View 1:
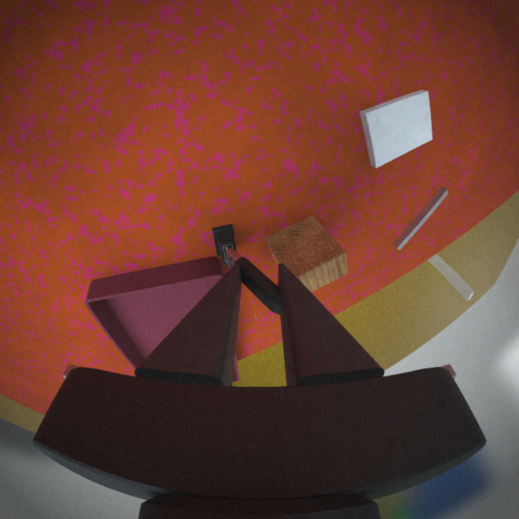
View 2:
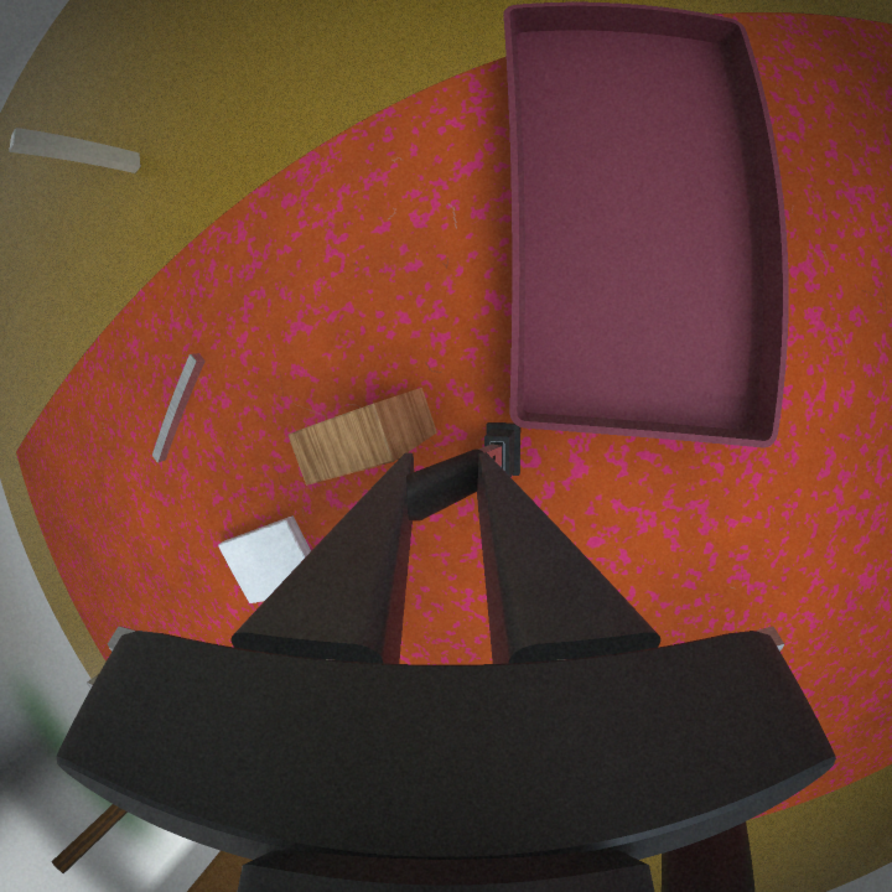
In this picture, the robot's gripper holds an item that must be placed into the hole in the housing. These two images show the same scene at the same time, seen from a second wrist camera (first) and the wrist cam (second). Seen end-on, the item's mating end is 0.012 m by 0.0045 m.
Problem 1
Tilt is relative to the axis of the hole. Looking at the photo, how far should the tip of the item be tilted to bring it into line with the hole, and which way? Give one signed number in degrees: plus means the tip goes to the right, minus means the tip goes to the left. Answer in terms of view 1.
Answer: 20°
